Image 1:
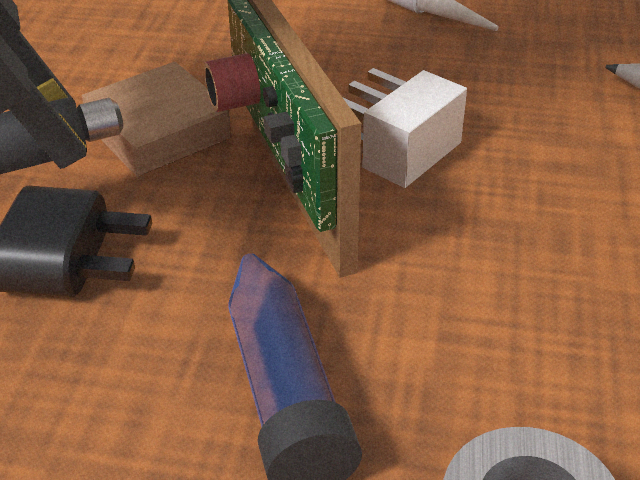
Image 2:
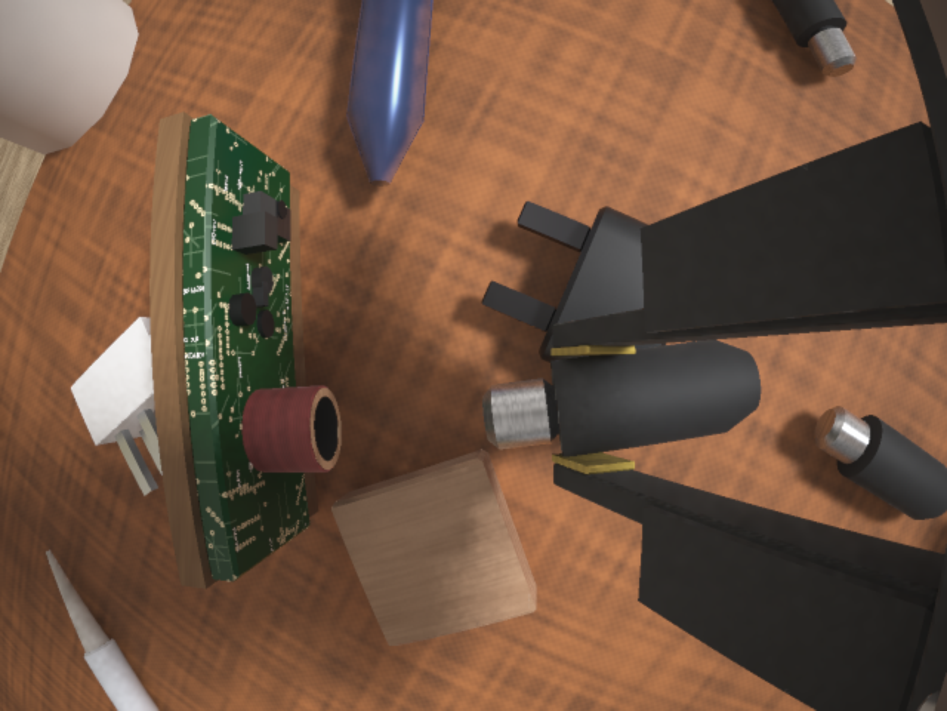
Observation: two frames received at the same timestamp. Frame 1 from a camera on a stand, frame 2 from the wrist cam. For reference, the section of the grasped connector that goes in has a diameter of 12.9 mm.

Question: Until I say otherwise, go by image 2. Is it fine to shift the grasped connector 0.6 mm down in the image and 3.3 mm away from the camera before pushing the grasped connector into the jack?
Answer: Not yet. That move goes the wrong way. Tilt the grasped connector's tail end 4 deg down in the image, pivoting on its tip. Move the grasped connector 0.6 mm down in the image and 3.3 mm toward the camera. Then slide it straight in.
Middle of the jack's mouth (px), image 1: (210, 87)
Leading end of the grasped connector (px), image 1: (119, 114)
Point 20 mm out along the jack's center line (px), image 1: (154, 98)
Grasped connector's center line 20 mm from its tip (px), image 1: (60, 129)
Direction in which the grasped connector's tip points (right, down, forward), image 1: [0.91, -0.28, 0.31]
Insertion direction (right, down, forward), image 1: [0.93, -0.24, 0.26]
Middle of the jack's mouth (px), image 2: (326, 428)
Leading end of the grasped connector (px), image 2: (486, 418)
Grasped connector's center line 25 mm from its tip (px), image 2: (611, 401)
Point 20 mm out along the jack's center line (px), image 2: (421, 424)
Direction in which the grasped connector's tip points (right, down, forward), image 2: [-0.99, 0.13, 0.09]
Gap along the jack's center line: 32.3 mm
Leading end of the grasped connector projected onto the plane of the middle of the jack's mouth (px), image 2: (332, 425)
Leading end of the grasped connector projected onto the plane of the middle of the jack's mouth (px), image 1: (211, 95)
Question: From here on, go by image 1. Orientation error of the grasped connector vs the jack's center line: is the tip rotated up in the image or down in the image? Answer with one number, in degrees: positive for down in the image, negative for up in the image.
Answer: -2
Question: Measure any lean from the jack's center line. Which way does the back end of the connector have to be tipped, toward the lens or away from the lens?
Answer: Away from the lens
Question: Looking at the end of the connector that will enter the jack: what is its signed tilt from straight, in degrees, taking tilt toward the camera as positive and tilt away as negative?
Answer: -3°
